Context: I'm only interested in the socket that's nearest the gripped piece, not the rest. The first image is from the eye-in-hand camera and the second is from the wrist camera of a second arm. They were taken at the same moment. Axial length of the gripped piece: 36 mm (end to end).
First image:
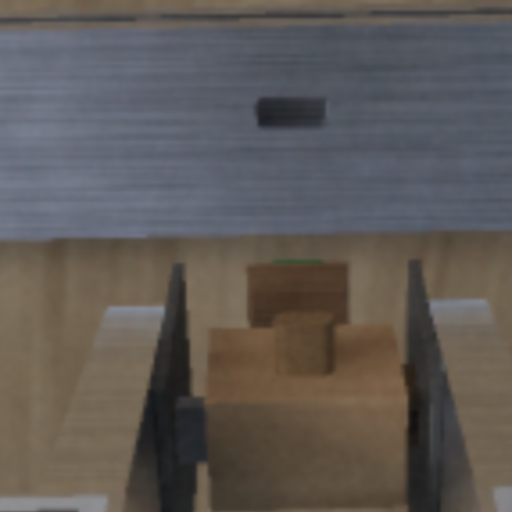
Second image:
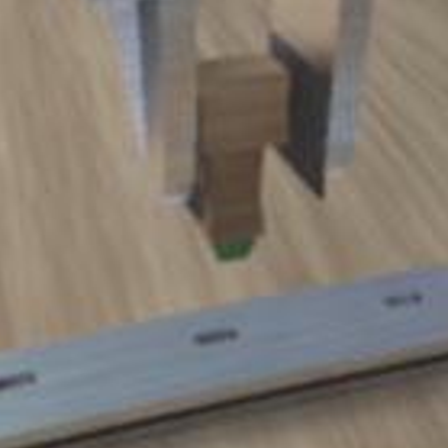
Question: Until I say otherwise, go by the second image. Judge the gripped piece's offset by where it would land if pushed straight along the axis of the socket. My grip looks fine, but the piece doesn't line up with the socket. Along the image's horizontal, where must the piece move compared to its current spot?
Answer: To the left of it.
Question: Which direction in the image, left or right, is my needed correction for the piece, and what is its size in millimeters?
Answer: Left, 3 mm
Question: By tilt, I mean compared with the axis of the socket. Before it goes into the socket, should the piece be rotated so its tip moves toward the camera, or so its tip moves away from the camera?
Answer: It should be rotated so its tip moves away from the camera.
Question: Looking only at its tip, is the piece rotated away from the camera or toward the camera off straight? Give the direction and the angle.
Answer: Toward the camera, 2.0°
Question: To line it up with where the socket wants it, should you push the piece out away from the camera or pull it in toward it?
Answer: Push out
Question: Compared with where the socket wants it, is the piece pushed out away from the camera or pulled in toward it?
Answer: Pulled in
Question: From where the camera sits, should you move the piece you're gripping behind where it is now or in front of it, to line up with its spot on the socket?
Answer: Behind
